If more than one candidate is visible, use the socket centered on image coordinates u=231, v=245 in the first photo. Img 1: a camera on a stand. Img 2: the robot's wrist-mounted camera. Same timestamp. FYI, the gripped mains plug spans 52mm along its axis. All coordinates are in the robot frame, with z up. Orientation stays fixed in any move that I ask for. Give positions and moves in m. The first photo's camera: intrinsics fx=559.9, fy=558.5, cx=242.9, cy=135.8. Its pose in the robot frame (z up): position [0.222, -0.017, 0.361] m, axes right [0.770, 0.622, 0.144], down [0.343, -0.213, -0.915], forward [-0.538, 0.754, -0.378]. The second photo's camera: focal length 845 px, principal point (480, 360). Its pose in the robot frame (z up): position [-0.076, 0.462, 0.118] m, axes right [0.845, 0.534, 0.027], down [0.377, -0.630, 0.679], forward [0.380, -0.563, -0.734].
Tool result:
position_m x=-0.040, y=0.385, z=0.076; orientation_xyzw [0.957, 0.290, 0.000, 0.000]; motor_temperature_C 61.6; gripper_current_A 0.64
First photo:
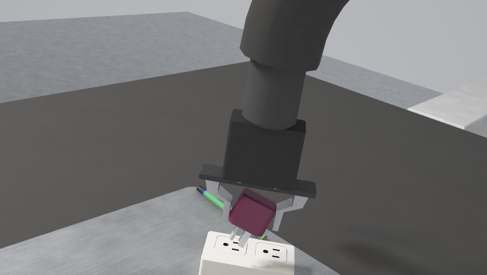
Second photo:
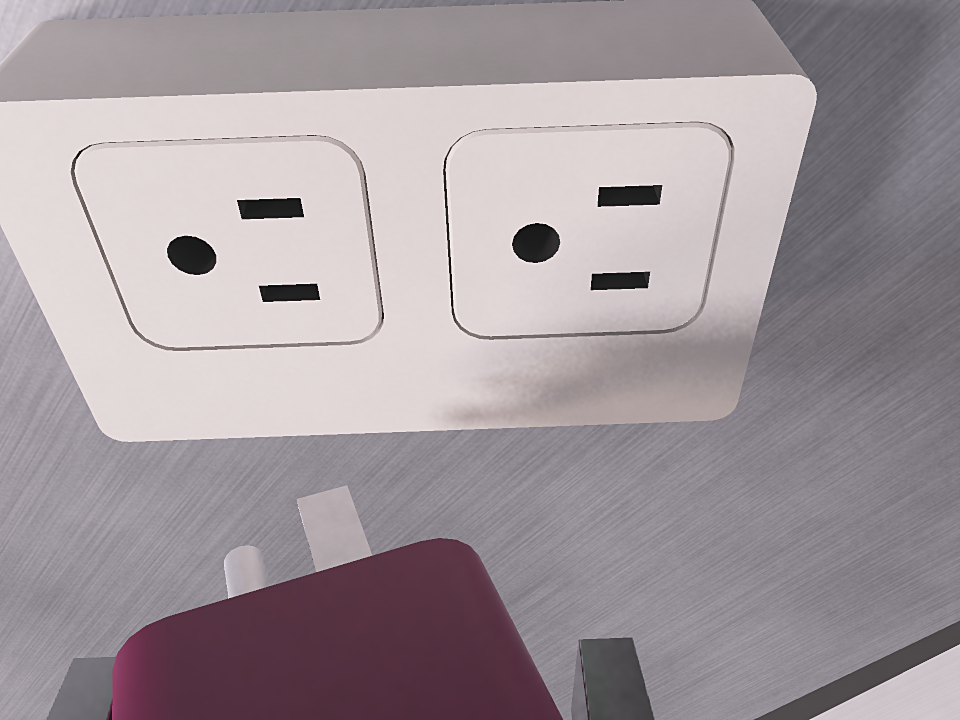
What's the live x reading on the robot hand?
-0.040
